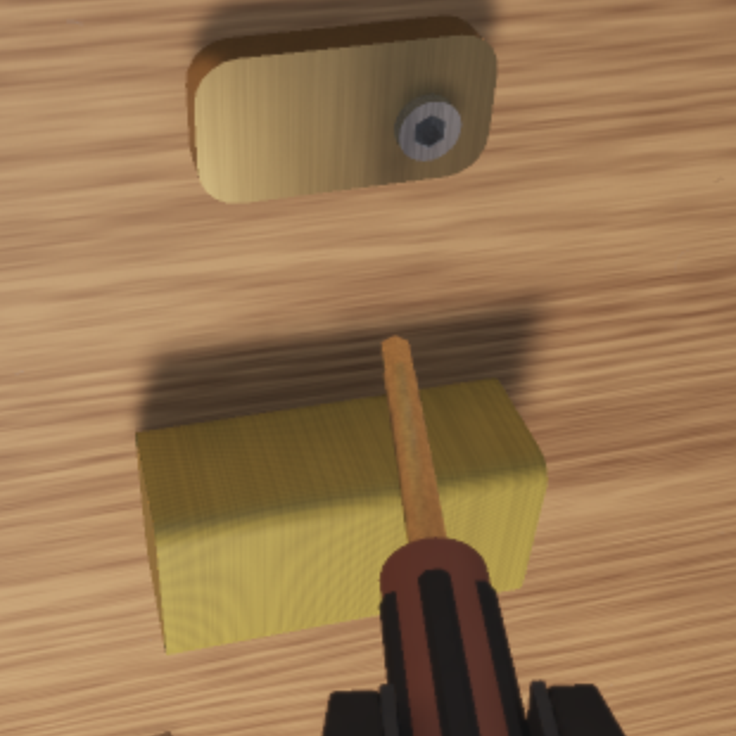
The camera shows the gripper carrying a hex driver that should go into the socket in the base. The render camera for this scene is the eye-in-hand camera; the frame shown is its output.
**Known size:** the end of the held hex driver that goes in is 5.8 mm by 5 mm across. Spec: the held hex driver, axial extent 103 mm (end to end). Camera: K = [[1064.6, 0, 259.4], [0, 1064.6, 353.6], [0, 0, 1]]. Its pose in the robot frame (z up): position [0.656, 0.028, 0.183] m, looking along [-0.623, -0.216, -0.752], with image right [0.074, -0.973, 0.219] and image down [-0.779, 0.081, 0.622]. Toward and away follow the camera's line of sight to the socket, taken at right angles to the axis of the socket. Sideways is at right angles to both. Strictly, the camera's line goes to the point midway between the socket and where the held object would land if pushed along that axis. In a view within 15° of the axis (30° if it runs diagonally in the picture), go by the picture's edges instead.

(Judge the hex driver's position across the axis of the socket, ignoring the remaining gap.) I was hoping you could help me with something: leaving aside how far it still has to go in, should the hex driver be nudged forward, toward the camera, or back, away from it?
forward
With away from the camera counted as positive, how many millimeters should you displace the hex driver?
-21 mm
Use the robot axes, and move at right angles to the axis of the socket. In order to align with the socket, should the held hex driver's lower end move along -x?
no
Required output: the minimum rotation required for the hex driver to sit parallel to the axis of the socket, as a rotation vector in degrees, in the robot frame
[14, -7, 0]
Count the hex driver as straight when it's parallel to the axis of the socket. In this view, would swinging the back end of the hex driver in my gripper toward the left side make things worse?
Yes
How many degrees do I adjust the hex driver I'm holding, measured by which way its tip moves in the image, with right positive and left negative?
-8°
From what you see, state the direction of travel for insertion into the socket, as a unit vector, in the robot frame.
[0.00, 0.00, -1.00]
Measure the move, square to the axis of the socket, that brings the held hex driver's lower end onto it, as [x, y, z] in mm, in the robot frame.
[32.2, -9.9, 0.0]
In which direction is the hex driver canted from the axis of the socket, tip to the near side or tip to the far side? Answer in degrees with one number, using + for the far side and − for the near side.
14
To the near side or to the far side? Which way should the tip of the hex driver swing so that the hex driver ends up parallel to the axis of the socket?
near side
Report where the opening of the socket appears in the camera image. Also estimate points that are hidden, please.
(430, 131)
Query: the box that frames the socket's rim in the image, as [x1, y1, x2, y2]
[415, 116, 445, 146]
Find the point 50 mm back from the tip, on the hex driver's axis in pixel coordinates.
(423, 519)
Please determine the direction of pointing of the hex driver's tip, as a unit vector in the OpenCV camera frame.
[0.02, -0.52, 0.86]
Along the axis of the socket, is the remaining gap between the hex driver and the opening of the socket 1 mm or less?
no
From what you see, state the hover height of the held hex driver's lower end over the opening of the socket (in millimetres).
24 mm
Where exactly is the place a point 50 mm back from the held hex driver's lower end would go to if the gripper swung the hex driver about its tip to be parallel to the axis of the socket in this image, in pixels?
(497, 548)
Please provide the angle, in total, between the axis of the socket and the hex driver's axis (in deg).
16°
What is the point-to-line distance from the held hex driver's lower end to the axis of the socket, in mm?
34 mm
